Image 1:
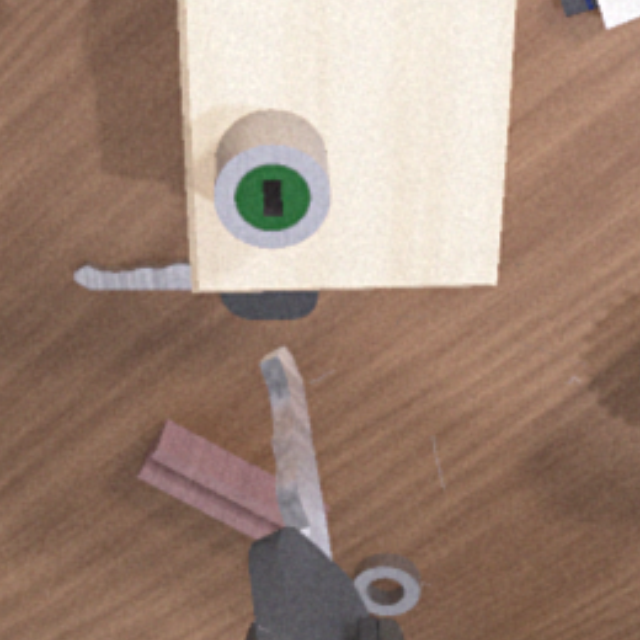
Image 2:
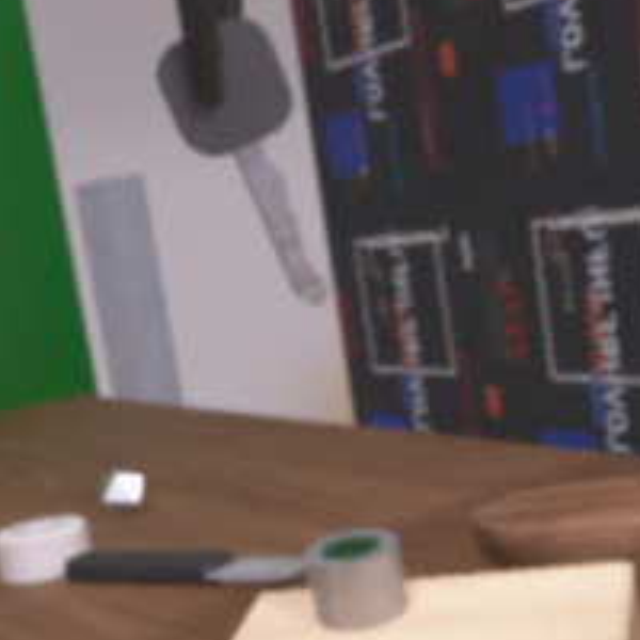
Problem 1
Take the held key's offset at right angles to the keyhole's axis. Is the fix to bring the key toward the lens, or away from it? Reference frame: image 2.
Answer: Away from the lens, 1 mm.

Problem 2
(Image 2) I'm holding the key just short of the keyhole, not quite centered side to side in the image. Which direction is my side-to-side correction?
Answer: Leftward.

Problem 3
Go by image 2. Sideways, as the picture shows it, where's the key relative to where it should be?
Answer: Too far right

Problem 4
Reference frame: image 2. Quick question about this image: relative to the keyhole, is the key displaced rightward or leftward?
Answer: It's displaced rightward.

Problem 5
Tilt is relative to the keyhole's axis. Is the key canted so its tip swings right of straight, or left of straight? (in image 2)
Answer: Right

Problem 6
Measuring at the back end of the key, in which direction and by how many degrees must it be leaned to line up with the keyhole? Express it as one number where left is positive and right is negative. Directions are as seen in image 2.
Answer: -12°

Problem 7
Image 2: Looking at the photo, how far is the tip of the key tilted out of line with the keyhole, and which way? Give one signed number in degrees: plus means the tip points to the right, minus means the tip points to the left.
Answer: 12°
